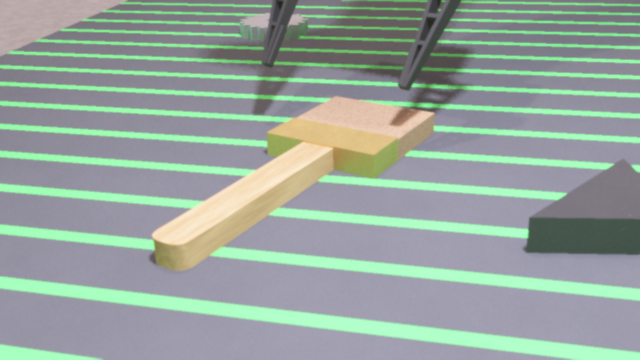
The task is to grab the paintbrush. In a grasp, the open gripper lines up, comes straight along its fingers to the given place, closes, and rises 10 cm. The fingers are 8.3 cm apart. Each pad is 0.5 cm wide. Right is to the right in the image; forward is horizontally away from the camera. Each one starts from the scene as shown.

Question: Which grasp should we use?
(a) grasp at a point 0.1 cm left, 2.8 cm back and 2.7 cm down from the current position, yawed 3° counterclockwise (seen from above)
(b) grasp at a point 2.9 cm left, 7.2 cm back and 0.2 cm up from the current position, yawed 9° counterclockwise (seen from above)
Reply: (a)

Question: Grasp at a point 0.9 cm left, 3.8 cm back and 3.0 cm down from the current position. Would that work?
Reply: Yes.

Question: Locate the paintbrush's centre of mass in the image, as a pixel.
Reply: (321, 153)

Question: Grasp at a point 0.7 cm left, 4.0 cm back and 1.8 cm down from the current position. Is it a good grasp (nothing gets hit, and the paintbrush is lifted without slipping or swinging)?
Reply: No.

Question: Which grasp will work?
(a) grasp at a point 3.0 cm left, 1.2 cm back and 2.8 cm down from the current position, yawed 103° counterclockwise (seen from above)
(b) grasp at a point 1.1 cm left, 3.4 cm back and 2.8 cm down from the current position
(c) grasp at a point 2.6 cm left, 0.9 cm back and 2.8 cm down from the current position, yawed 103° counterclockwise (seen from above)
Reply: (b)

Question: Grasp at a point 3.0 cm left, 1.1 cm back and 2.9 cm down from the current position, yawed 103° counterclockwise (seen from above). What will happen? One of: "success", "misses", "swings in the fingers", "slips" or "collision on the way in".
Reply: slips

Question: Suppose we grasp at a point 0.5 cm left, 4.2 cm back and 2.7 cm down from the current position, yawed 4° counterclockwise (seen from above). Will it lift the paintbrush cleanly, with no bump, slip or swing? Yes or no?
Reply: Yes

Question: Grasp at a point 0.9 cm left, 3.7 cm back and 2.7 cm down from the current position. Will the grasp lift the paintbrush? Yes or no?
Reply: Yes

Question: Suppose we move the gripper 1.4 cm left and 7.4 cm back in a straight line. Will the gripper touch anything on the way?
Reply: No

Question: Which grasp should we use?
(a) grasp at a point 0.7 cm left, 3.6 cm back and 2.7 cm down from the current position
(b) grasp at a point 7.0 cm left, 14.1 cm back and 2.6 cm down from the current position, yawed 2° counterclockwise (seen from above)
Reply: (a)
